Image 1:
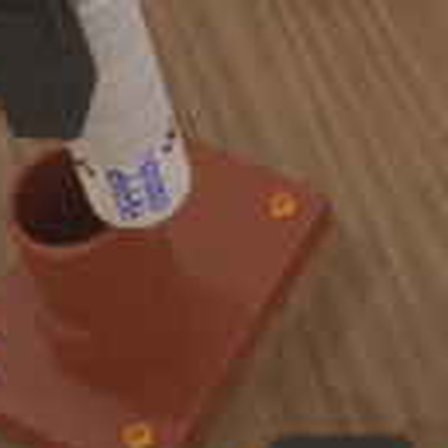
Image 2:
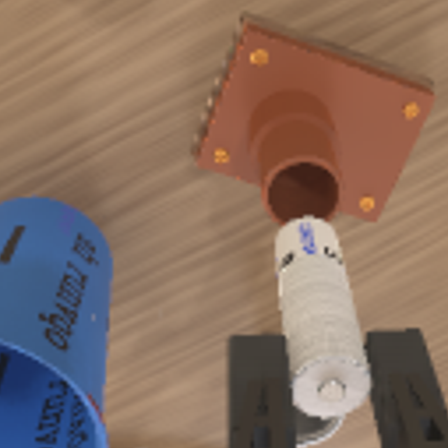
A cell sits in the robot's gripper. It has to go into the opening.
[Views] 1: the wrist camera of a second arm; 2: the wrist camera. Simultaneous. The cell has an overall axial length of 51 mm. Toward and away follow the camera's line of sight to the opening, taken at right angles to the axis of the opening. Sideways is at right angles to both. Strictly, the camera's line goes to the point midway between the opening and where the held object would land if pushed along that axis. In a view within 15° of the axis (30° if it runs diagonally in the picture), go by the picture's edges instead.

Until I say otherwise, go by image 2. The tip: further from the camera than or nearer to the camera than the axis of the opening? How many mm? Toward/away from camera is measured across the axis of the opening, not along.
11 mm further
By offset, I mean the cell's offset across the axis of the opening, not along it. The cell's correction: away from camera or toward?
Toward the camera.
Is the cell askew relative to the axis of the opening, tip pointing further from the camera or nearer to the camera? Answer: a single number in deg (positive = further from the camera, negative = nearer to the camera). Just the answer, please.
0
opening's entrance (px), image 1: [69, 196]
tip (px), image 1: [140, 184]
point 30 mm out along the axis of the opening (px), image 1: [20, 76]
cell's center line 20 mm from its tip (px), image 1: [112, 105]
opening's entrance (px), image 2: [303, 195]
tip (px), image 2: [306, 244]
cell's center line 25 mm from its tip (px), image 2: [317, 307]
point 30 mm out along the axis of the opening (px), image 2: [317, 266]
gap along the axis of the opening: 3 mm
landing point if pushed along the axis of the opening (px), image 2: [304, 236]
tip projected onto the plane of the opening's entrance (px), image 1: [144, 196]
